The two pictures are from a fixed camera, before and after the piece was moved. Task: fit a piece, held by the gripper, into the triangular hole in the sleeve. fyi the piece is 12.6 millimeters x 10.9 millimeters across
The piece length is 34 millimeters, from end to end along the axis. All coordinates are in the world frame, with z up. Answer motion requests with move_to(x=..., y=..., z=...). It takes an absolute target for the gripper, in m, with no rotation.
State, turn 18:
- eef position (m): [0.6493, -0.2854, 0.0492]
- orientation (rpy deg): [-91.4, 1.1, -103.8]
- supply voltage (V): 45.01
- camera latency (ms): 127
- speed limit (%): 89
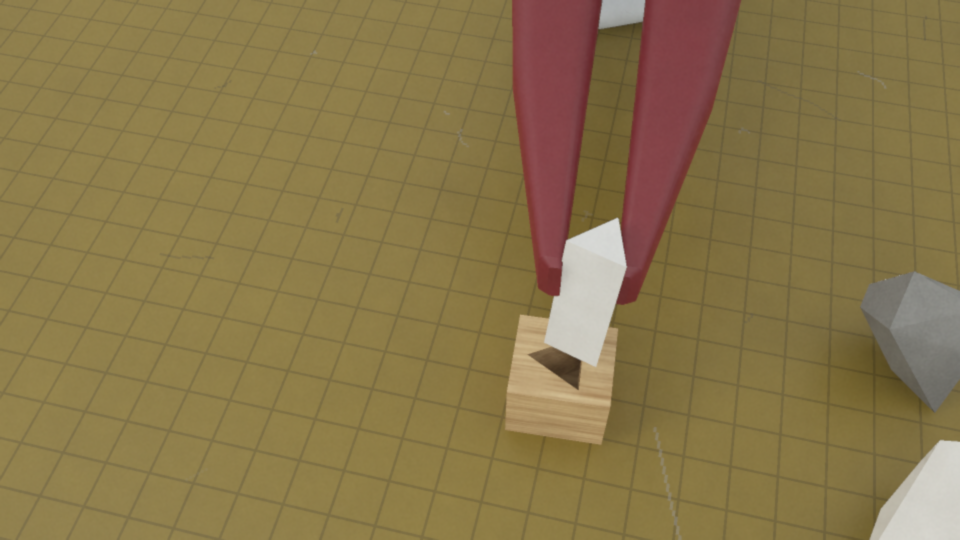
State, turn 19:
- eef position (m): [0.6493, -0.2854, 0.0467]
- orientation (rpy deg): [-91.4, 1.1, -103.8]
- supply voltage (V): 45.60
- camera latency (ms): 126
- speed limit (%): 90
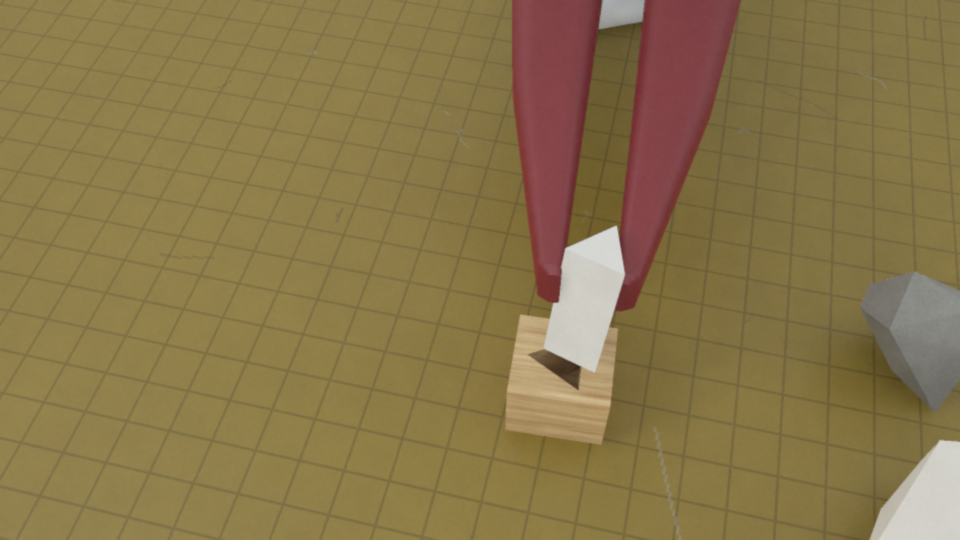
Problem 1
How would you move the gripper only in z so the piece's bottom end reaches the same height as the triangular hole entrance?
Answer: move_to(x=0.6493, y=-0.2854, z=0.0424)
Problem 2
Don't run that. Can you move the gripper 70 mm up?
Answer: move_to(x=0.6493, y=-0.2854, z=0.1167)
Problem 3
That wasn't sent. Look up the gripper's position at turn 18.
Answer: [0.6493, -0.2854, 0.0492]
